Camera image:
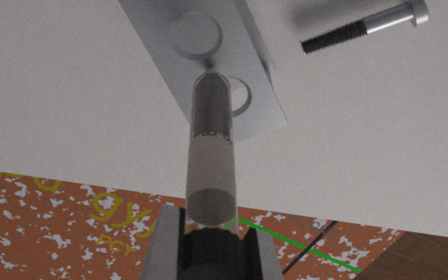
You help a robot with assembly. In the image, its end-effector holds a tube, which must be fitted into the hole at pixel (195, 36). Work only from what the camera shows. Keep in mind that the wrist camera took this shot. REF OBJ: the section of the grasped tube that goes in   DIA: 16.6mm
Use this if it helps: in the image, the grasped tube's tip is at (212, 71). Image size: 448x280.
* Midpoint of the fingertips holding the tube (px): (213, 225)
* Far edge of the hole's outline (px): (195, 56)
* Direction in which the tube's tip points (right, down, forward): [0.00, -0.54, 0.84]
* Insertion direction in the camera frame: [0.00, -0.52, 0.85]
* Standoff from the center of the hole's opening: 1.2 mm
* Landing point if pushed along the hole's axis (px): (212, 70)
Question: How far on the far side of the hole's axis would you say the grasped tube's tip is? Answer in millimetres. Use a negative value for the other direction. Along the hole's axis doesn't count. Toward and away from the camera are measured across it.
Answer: 16.7
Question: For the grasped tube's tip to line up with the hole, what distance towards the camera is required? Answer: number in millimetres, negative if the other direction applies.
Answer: 16.7
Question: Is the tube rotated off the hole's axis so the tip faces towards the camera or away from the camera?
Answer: Towards
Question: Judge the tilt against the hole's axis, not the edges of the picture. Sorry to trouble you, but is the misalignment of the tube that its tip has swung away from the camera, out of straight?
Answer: No
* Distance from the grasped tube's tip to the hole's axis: 18.5 mm
